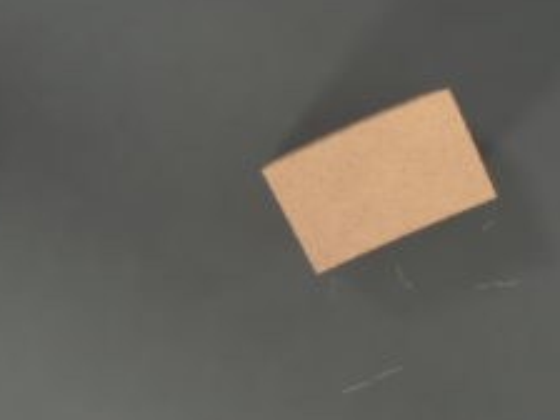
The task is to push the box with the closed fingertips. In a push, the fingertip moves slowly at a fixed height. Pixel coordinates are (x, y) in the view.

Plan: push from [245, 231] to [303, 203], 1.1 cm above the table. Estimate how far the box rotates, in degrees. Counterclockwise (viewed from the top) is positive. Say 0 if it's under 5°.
0
